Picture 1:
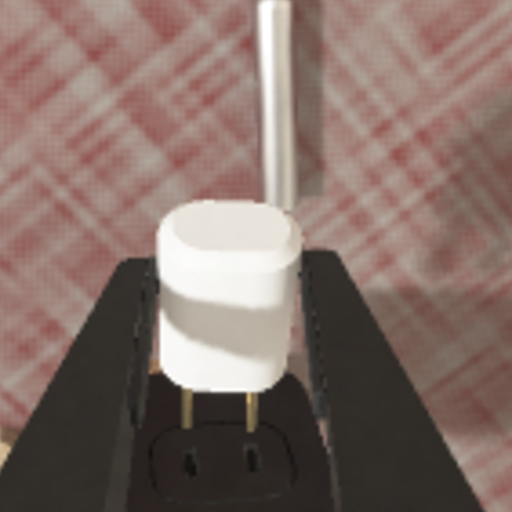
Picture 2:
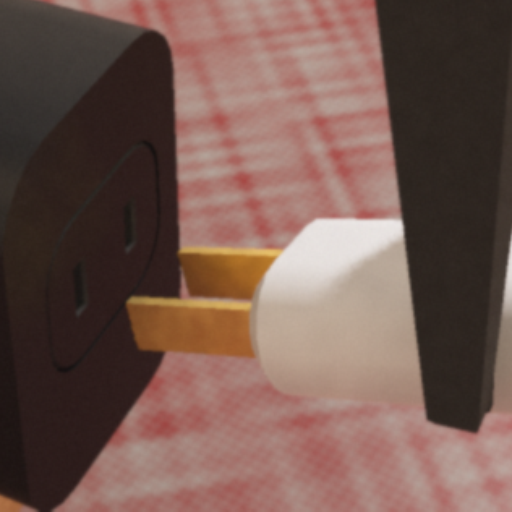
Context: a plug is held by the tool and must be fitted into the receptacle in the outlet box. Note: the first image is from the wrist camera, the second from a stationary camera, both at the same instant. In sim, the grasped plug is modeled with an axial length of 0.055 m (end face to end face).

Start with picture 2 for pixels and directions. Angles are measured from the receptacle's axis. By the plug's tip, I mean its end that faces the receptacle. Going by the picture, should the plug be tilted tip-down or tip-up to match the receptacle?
tip-up
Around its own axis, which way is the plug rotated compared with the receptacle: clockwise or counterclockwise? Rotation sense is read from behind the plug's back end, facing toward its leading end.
clockwise
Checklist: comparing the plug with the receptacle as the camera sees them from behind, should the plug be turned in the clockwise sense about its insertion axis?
No
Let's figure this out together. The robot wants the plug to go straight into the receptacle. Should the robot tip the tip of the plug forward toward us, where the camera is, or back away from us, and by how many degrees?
Forward toward us, 13.2 degrees.
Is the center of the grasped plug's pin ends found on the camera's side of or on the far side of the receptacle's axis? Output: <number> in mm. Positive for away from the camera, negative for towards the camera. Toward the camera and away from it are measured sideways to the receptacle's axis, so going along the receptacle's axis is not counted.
+2.9
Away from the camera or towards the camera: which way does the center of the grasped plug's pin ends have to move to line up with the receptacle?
towards
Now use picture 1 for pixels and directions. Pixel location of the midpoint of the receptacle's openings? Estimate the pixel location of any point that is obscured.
[221, 460]
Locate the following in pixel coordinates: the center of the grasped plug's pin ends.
[219, 417]
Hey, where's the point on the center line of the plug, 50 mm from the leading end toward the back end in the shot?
[229, 246]
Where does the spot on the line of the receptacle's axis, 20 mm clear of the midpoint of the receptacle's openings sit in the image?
[221, 376]
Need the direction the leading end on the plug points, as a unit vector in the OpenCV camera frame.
[-0.02, 0.78, 0.62]
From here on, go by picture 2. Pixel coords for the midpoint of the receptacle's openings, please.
[106, 255]
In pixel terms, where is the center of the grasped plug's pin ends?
[159, 296]
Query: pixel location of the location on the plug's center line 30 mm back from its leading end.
[382, 308]
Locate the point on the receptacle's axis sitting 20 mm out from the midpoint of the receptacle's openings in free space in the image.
[254, 304]
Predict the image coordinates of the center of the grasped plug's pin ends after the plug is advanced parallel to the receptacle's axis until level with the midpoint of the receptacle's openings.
[107, 279]
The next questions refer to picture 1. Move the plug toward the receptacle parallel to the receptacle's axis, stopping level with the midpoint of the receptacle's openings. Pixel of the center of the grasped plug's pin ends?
[218, 446]
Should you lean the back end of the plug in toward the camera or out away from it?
away
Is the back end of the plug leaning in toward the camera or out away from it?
toward
